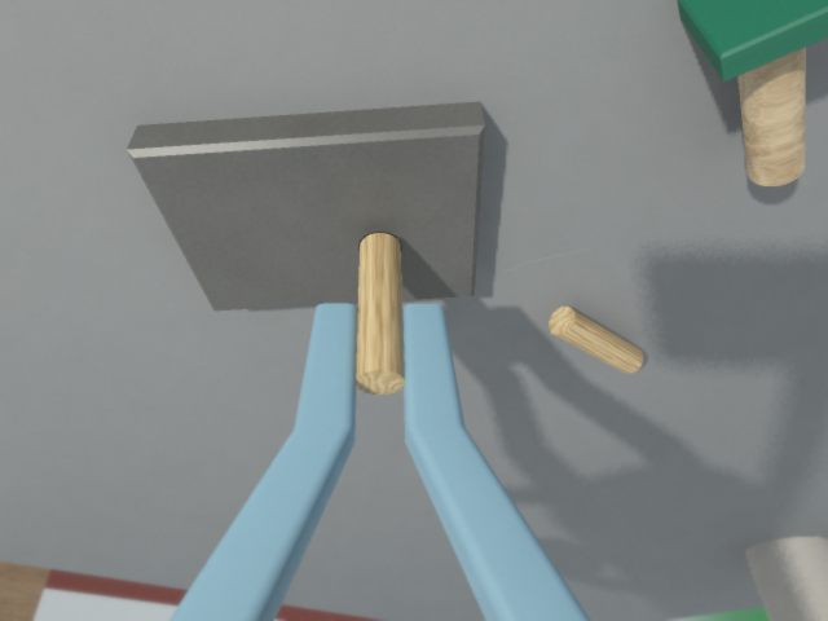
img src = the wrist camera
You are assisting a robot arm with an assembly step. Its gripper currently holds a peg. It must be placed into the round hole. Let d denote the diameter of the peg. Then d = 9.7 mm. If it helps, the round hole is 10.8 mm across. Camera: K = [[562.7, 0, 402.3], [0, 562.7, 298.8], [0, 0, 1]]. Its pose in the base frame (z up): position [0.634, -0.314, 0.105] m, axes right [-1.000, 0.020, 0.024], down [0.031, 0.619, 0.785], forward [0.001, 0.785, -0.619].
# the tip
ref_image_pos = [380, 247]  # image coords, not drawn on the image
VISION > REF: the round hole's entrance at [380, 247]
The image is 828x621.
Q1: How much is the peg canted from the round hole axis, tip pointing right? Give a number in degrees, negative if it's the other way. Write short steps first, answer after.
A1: Tip at [380, 247]
30 mm back along its center line: [380, 354]
If it were straight, that would be at [380, 354]
The difference has a component of 0.0 px right
At about 4.89 px/mm, that's 0.0 / 4.89 = 0.0 mm
Its tail end leans asin(0.0 / 30) = 0° that way
=> 0

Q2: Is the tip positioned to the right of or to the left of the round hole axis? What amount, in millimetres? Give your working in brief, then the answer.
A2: Tip at [380, 247], round hole at [380, 247]
Gap along the axis ≈ 2.7 mm
Pushed straight in, it lands at [380, 239]
Its miss has a component of 0.0 px left
Scale that way ≈ 4.13 px/mm
Offset = 0.0 / 4.13 = 0.0 mm
=> 0.0 mm

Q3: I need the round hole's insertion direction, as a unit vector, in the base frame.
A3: [0.00, 0.00, -1.00]

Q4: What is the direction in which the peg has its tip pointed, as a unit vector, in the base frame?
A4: [0.00, 0.00, -1.00]

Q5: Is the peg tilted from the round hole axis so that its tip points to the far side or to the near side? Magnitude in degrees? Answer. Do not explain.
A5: 0°

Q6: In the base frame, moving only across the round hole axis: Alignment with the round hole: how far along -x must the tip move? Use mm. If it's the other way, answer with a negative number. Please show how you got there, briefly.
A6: Move right ≈ 0.0 mm, along [-1.00, 0.05, 0.00]
Move to the far side ≈ 2.8 mm, along [0.05, 1.00, 0.00]
x: 0.0 × -1.0 + 2.8 × 0.05 = 0.1 mm
=> -0.1

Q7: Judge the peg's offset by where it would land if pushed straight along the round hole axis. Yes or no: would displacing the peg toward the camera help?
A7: No

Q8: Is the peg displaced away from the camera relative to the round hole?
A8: No

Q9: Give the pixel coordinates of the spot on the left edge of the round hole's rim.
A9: [358, 247]

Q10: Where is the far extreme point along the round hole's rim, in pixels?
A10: [380, 262]

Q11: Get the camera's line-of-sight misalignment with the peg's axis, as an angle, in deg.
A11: 46

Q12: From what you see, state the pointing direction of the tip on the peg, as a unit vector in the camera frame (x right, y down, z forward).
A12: [-0.02, -0.78, 0.62]

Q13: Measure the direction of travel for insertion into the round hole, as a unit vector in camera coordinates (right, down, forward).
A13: [-0.02, -0.78, 0.62]

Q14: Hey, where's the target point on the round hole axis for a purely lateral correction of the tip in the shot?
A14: [380, 255]
